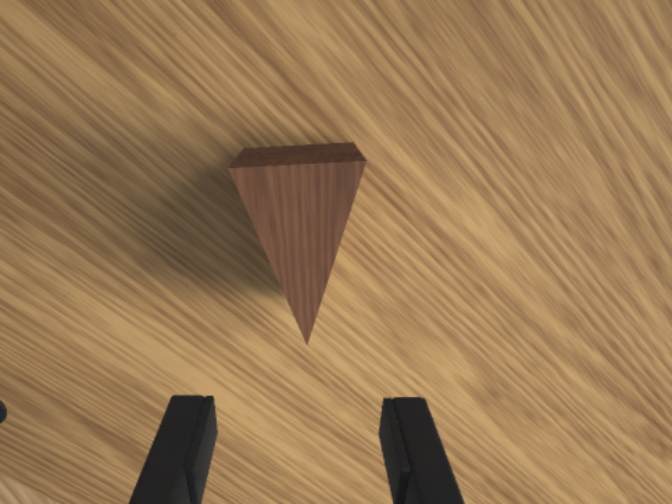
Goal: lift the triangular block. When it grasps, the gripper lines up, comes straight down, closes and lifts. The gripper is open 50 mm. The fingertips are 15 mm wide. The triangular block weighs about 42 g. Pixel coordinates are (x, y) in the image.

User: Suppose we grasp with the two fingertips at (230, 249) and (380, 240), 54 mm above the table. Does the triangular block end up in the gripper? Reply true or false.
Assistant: false
